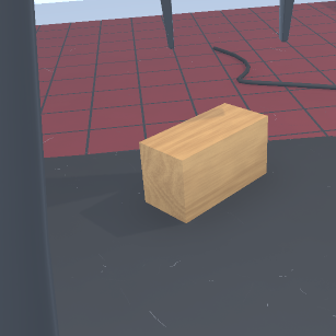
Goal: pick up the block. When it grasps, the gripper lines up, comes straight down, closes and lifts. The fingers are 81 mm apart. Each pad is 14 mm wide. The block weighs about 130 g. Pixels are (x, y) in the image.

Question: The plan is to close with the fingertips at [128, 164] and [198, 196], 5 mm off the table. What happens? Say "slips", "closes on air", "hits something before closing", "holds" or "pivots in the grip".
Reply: hits something before closing
